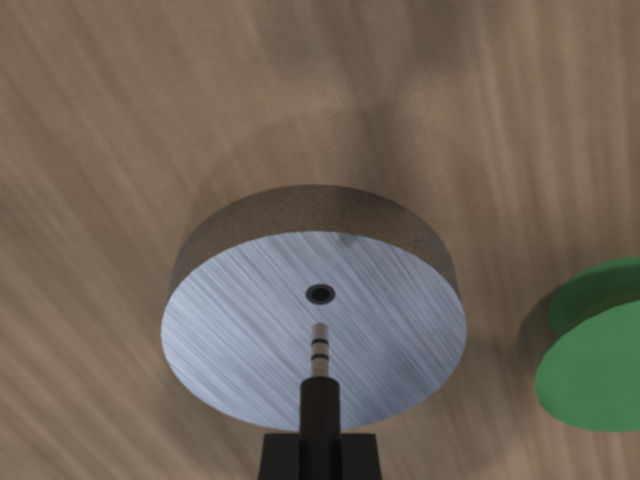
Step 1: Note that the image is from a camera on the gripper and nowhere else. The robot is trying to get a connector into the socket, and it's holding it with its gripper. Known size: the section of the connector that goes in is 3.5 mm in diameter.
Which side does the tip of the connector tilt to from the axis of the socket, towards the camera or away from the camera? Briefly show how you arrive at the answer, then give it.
If it were straight, the connector would be seen about 49° from end-on
It's seen about 56° from end-on
Its rear end leans 56 - 49 = 7° away from the camera, so its tip points towards the camera
So: towards

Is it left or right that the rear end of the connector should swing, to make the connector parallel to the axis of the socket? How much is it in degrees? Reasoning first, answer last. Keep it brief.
Tip at [320, 325]
30 mm back along its center line: [320, 466]
If it were straight, that would be at [322, 455]
The difference has a component of 2.3 px left
At about 5.68 px/mm, that's 2.3 / 5.68 = 0.4 mm
Its rear end leans asin(0.4 / 30) = 1° that way, so its tip points right
So: 1° right

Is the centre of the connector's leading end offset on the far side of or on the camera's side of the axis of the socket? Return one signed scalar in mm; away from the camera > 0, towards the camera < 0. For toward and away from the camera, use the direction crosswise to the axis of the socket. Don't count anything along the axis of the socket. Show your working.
Tip at [320, 325], socket at [320, 294]
Gap along the axis ≈ 11.1 mm
Pushed straight in, it lands at [319, 287]
Its miss has a component of 7.0 px towards the camera
Scale that way ≈ 3.2 px/mm
Offset = 7.0 / 3.2 = 2.2 mm
So: -2.2
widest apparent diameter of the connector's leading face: 12 px
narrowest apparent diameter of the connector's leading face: 7 px
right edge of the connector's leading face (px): [325, 325]
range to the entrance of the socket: 15.6 cm
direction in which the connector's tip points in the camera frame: [0.00, -0.75, 0.66]
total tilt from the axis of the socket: 7°
